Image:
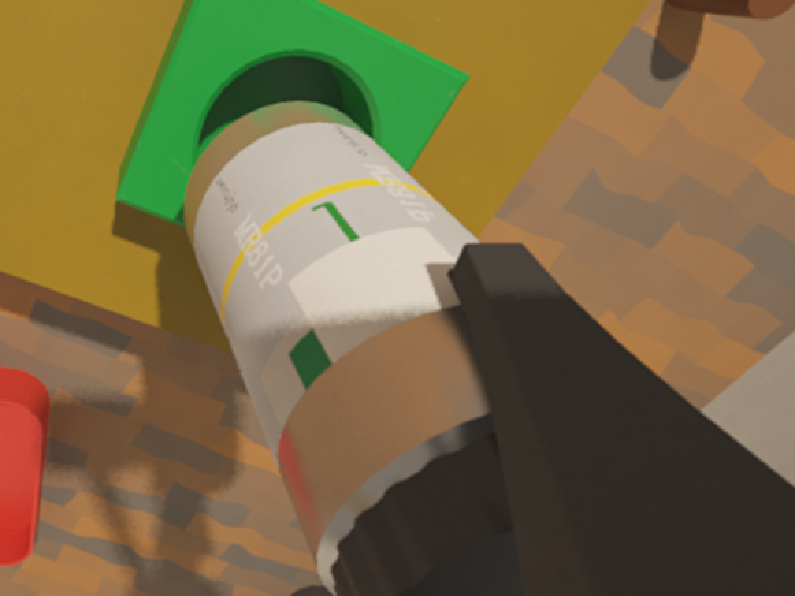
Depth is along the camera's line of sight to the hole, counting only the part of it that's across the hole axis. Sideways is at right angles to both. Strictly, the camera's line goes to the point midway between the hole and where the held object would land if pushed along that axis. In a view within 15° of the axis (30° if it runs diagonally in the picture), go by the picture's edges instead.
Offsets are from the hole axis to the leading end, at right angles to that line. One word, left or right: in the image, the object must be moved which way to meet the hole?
right
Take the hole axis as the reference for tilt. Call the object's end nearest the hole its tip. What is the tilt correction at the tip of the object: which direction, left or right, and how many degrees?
Right, 2°
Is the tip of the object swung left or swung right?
It's swung left.
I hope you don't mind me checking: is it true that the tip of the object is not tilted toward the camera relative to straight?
No
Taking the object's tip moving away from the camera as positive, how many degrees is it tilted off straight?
-12°
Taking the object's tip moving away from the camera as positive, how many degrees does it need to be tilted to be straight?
12°
